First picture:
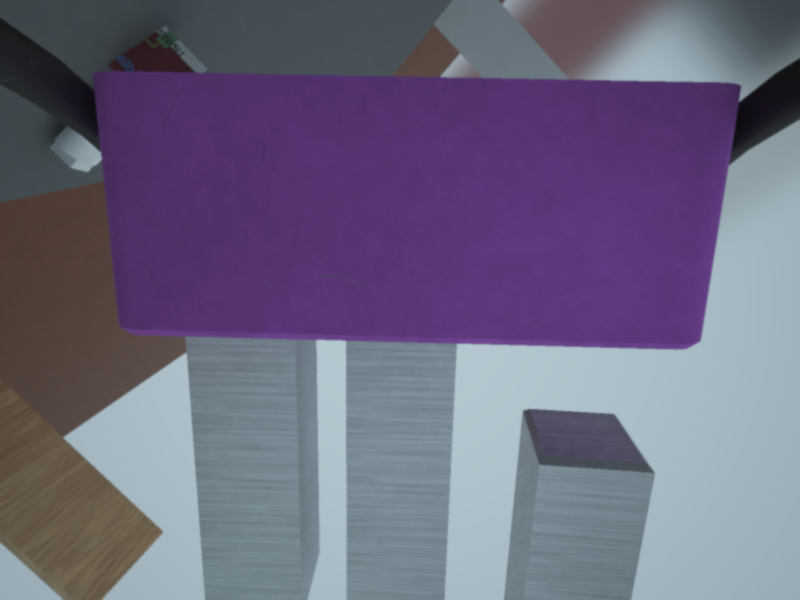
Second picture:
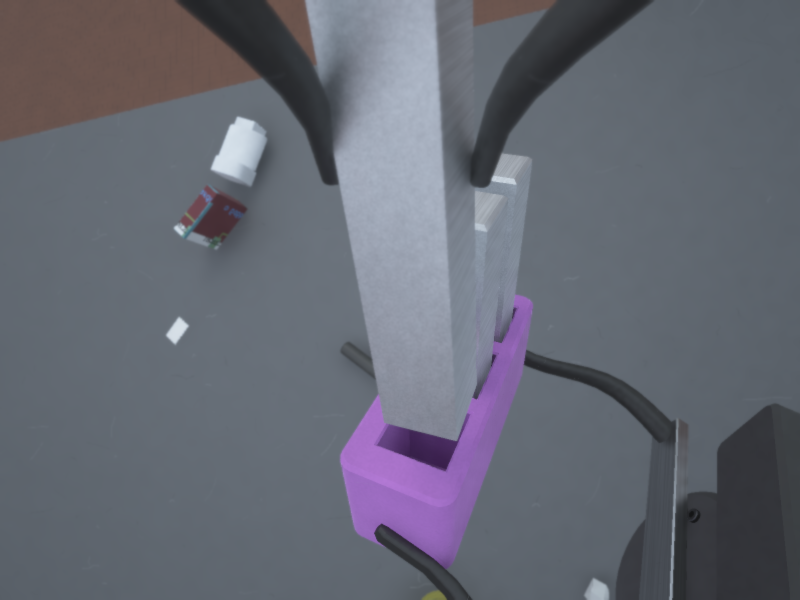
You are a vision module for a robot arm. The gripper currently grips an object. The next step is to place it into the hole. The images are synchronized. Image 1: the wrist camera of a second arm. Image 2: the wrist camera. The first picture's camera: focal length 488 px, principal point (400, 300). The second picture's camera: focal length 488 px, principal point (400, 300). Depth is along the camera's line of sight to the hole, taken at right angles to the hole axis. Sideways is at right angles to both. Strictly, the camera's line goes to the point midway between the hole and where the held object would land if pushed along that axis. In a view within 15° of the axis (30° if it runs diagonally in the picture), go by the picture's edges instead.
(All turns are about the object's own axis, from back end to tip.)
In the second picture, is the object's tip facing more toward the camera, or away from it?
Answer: away
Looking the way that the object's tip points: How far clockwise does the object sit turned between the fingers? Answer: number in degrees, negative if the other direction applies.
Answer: 20
